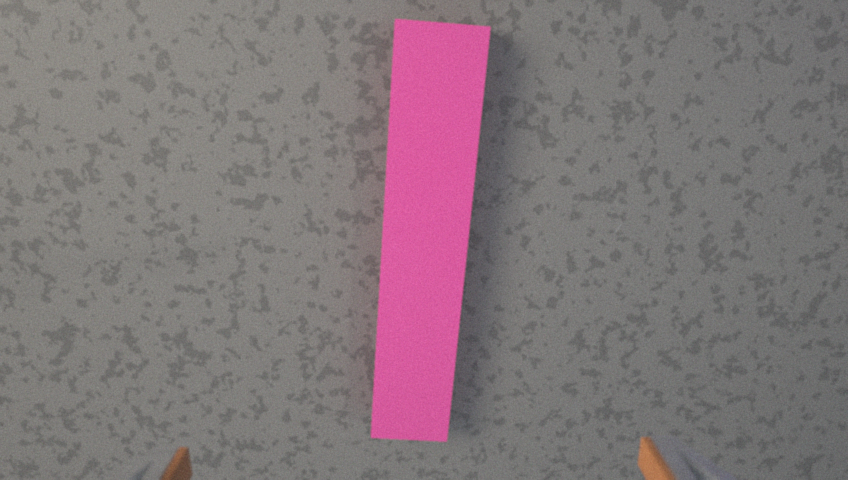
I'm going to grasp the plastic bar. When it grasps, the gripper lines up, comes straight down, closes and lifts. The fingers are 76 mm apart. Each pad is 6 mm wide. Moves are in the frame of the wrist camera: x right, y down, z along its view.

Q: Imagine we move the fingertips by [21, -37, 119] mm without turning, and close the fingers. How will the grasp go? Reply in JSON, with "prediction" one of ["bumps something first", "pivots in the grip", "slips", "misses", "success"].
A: {"prediction": "misses"}

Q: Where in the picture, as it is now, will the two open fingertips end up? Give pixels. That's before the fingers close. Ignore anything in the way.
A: [376, 239] and [577, 236]

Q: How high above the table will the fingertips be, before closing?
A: 31 mm
